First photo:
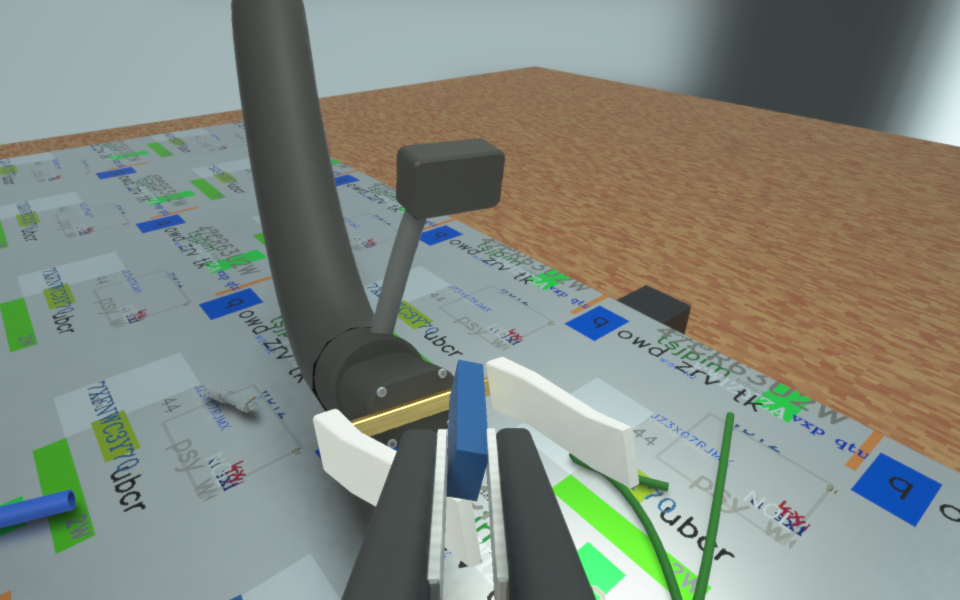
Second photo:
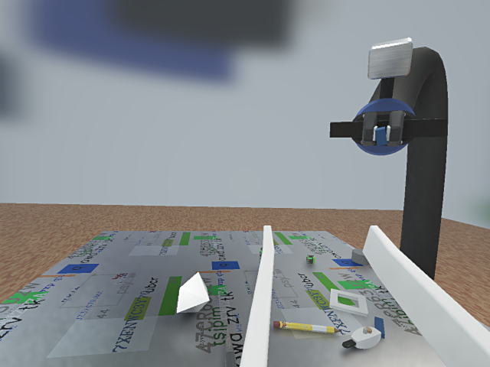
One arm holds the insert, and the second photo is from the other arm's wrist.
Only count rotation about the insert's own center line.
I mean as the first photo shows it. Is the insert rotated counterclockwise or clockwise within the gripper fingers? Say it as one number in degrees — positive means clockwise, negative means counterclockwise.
13
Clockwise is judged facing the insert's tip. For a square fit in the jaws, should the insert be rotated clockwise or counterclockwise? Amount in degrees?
Clockwise, 13°
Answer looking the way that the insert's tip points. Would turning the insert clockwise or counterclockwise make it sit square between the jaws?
Counterclockwise
